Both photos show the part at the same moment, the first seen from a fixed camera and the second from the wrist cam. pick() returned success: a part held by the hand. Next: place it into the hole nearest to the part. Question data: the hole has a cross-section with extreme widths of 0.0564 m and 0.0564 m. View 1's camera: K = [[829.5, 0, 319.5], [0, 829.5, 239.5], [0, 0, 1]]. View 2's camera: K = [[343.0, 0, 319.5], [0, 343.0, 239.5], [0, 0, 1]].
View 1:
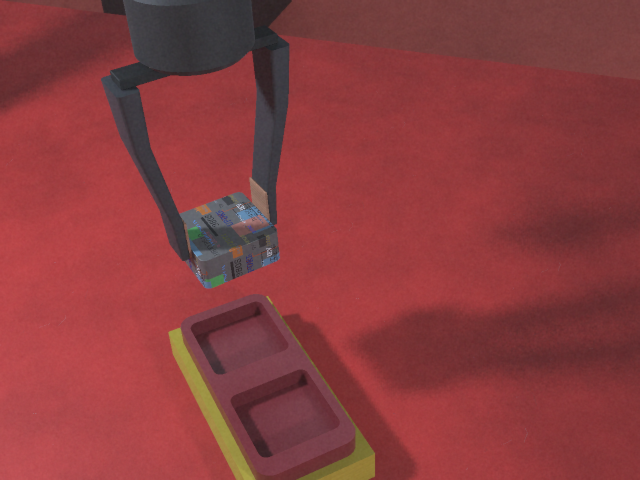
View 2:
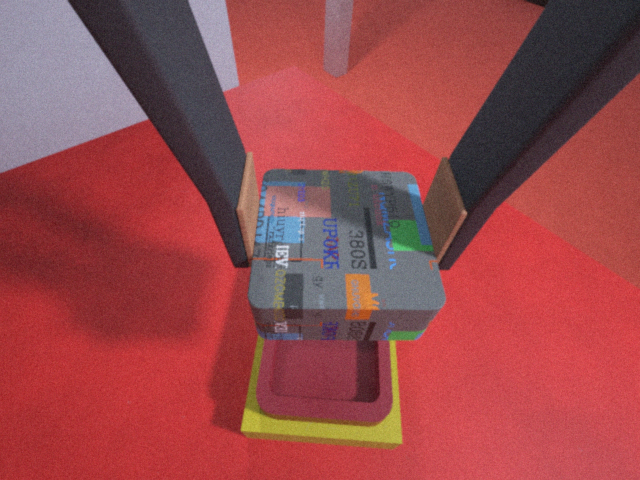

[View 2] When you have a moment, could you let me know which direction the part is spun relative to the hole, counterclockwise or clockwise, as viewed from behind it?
Counterclockwise
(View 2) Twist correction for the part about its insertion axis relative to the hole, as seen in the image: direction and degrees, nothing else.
clockwise 4°
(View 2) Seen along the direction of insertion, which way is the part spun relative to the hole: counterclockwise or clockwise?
It's spun counterclockwise.
